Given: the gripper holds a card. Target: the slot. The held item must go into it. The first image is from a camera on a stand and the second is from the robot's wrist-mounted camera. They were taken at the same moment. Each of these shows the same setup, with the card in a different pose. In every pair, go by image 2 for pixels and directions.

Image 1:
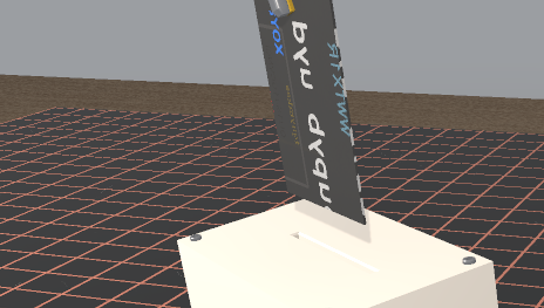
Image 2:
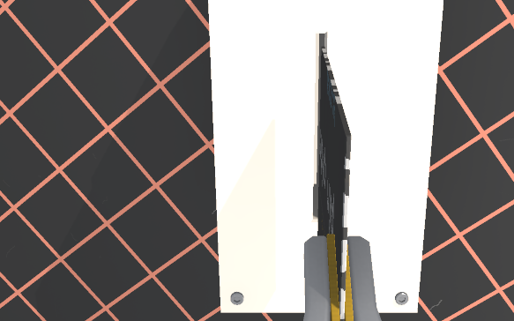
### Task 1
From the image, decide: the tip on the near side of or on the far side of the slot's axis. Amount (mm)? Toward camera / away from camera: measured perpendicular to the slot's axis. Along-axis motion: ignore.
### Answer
0.0 mm
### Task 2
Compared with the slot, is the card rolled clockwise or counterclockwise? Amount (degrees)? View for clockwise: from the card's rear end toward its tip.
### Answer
0°
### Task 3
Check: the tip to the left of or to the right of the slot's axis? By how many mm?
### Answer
0.0 mm
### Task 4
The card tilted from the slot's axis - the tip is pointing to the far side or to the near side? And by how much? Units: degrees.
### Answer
0°
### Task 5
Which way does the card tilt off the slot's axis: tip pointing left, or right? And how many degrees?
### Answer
0°
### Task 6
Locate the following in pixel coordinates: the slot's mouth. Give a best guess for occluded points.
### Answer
(318, 131)
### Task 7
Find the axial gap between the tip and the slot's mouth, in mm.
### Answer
16.2

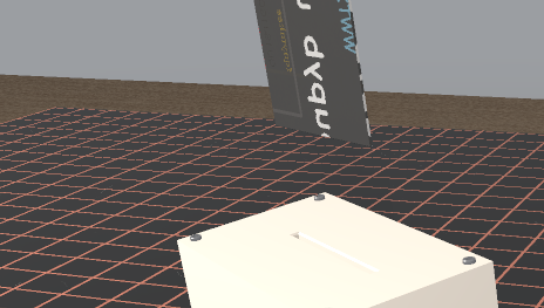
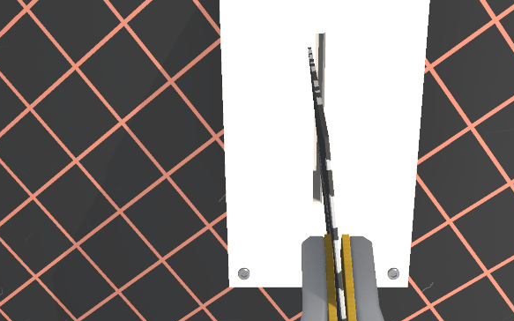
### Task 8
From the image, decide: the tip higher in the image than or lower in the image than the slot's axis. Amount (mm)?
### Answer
3.7 mm higher
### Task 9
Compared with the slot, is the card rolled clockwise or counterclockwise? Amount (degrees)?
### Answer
7° counterclockwise
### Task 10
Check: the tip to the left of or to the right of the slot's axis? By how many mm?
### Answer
1.3 mm left
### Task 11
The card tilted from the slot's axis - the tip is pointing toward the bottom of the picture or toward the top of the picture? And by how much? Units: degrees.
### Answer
0°
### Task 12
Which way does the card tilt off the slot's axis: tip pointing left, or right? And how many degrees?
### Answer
0°
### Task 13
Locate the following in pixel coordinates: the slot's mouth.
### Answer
(317, 121)
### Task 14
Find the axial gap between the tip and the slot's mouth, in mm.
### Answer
42.2

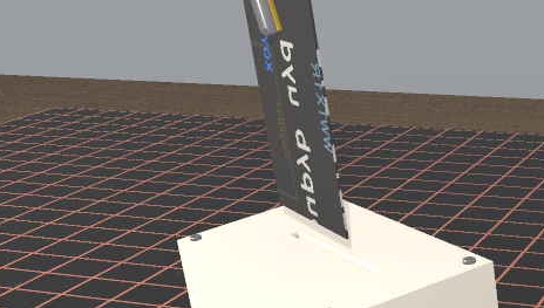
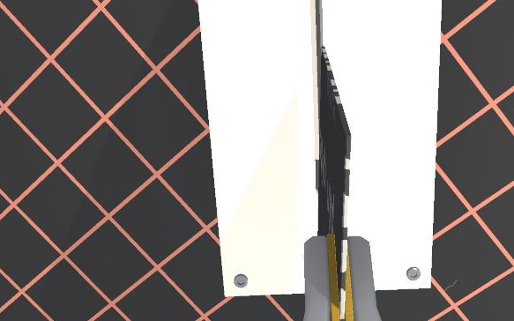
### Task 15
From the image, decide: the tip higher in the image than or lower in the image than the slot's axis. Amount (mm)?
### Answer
11.0 mm lower
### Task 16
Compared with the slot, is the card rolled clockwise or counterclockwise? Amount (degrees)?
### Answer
3° clockwise
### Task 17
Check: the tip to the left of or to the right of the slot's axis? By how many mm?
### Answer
0.7 mm right
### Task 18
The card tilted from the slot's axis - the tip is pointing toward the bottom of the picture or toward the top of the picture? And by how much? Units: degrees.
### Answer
0°
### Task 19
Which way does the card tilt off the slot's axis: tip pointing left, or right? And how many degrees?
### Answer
0°
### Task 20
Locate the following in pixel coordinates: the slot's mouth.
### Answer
(317, 100)
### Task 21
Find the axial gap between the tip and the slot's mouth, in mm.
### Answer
9.0
